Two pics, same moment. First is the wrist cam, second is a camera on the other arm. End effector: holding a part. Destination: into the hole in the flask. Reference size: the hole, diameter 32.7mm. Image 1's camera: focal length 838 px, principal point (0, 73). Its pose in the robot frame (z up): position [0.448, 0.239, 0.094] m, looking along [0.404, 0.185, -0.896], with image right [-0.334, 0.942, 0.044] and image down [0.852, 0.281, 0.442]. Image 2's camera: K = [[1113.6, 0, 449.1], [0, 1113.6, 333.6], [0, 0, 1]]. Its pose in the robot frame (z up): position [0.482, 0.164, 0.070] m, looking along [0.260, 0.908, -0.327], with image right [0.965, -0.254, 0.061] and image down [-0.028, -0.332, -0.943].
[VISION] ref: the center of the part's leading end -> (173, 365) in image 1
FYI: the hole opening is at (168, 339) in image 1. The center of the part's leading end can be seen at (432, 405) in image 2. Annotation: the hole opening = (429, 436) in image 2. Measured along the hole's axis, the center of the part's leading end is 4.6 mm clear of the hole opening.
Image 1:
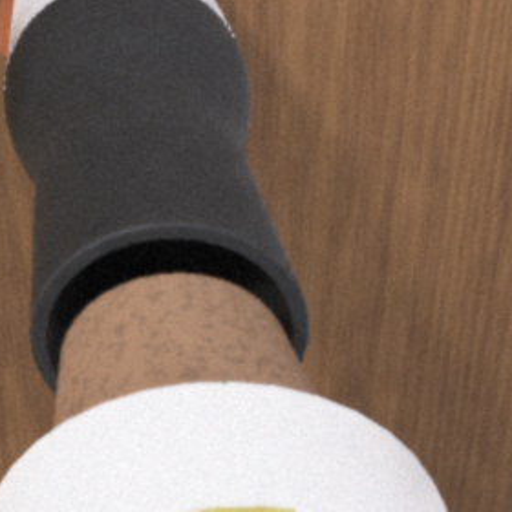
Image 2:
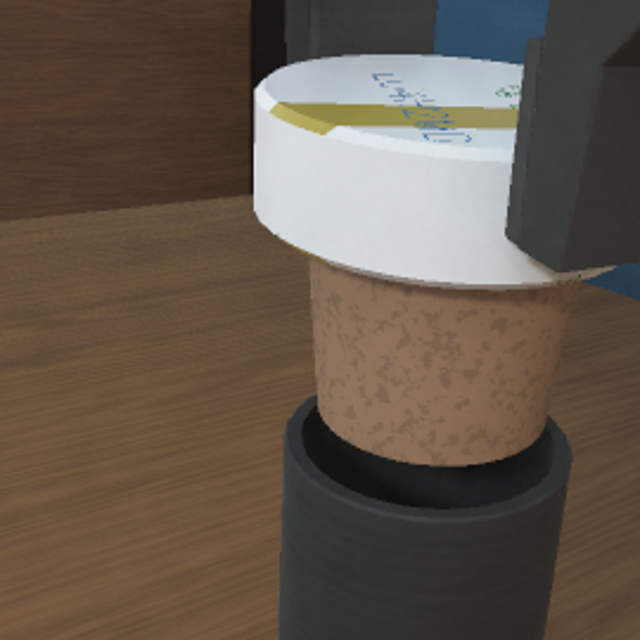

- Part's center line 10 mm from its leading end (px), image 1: (184, 426)
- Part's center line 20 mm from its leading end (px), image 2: (445, 258)
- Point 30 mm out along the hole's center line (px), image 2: (449, 216)
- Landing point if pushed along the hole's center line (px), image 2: (429, 436)
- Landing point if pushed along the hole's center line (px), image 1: (168, 340)
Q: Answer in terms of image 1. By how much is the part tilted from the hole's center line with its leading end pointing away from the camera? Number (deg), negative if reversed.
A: -0.1
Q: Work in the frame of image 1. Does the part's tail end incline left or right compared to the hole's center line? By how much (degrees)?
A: 0.3° right
